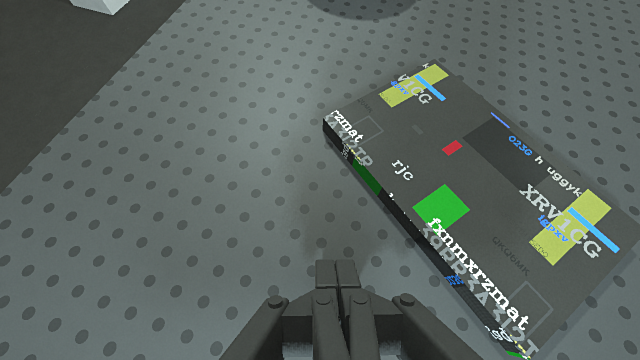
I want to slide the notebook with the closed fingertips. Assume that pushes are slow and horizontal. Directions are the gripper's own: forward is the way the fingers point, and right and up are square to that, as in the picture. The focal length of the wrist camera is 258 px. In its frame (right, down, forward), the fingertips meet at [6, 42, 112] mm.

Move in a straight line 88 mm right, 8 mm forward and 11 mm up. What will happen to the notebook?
It slides, and turns counterclockwise by about 30° (seen from above).
